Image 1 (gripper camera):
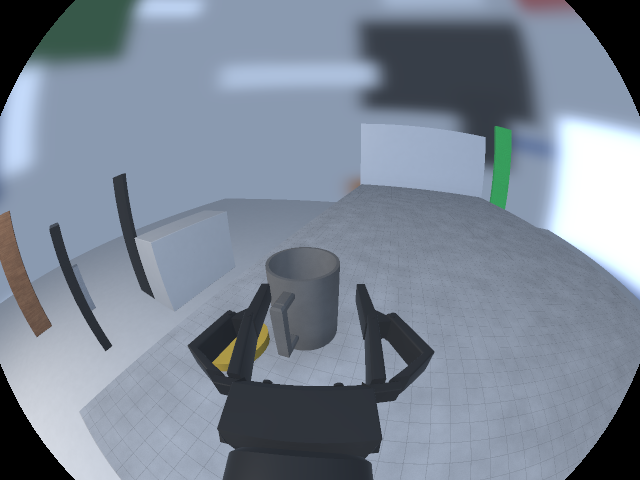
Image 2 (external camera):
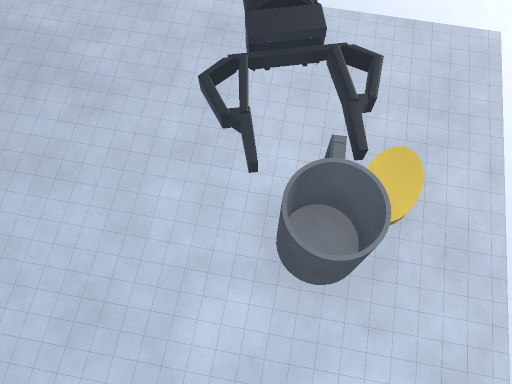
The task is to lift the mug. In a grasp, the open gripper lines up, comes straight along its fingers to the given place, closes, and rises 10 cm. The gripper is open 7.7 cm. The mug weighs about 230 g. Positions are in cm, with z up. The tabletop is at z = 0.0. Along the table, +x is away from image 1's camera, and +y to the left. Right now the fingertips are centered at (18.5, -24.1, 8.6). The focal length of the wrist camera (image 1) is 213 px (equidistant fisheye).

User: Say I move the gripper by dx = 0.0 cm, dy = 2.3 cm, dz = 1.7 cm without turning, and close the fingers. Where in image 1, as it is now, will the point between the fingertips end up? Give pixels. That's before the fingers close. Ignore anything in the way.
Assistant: (285, 276)

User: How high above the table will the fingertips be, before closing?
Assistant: 10.3 cm

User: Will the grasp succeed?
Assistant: No
